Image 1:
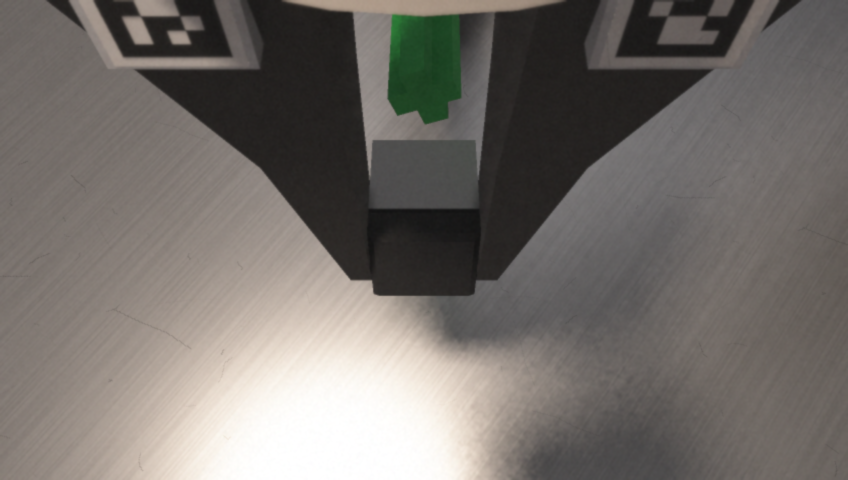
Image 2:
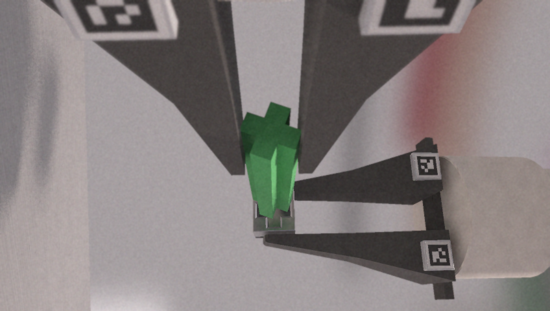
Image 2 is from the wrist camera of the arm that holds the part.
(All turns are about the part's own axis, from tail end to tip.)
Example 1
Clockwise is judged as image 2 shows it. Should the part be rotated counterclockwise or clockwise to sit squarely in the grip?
counterclockwise
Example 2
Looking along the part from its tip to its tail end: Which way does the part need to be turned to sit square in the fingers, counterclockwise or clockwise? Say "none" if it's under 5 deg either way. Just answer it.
clockwise
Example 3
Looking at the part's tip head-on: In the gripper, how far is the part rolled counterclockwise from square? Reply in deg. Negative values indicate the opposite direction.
21
